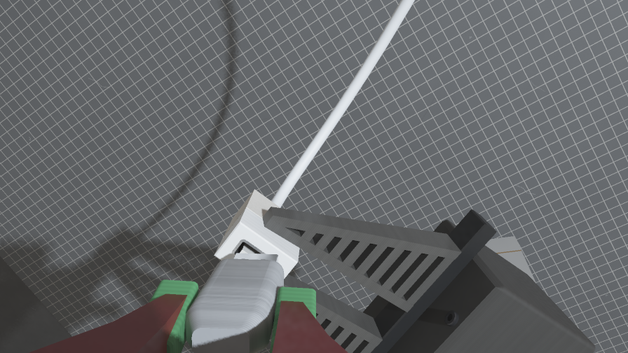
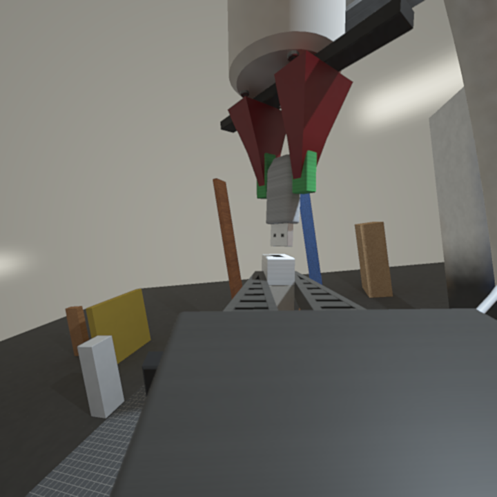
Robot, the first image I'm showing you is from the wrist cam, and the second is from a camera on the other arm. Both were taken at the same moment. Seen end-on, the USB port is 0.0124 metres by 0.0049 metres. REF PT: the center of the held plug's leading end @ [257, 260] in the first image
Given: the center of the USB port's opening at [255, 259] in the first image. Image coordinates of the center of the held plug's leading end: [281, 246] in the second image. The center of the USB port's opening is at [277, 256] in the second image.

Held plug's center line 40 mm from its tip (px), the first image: [227, 327]
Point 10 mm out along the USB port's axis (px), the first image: [251, 274]
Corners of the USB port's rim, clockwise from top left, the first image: [243, 241], [277, 265], [268, 277], [233, 253]
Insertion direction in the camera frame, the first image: [0.02, -0.26, 0.96]
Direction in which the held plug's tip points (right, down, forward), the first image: [0.05, -0.20, 0.98]
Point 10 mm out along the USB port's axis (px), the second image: [277, 237]
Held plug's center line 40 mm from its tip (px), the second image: [283, 170]
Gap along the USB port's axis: 0.005 m
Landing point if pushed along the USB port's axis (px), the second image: [280, 256]
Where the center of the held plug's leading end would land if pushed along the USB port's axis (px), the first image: [259, 253]
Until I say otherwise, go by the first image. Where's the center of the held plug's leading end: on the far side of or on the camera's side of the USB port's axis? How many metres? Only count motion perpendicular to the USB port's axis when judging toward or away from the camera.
Camera's side, 0.002 m
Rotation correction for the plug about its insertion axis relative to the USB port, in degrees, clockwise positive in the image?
+36
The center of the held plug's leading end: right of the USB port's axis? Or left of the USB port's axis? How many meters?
Right, 0.001 m
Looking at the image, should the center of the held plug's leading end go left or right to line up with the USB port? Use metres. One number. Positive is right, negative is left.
-0.001
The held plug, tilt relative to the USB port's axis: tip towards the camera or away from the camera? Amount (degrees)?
Away, 3°
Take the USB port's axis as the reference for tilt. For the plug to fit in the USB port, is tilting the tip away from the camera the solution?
No
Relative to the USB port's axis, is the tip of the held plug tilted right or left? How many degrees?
Right, 3°
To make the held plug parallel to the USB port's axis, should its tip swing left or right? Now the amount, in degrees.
Left, 3°
